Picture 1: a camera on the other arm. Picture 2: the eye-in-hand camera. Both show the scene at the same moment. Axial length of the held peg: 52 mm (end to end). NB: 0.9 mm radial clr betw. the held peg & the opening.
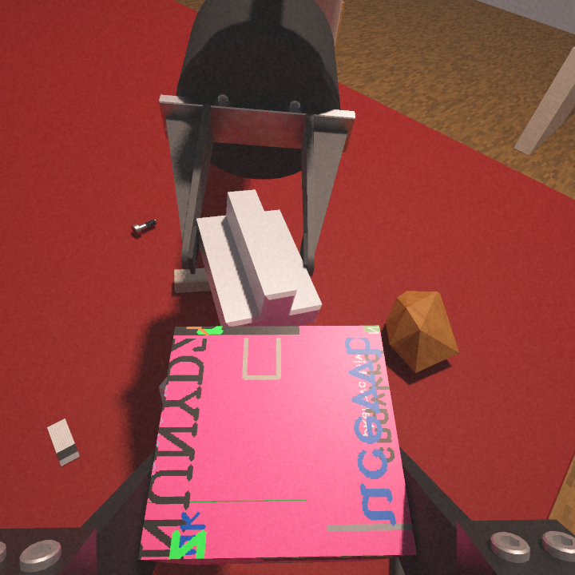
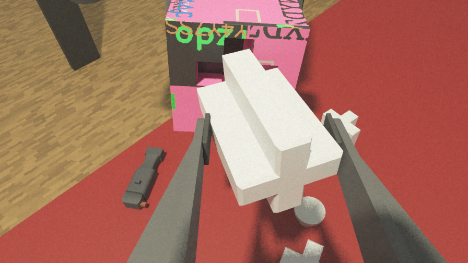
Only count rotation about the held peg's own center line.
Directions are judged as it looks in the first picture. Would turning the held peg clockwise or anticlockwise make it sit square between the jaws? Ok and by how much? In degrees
4° anticlockwise

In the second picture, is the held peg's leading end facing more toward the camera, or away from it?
away

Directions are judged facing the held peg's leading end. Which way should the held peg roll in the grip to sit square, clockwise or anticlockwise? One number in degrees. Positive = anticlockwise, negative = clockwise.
4

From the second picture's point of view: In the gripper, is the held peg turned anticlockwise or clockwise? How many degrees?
4° anticlockwise

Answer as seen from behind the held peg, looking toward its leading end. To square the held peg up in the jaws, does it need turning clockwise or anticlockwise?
clockwise
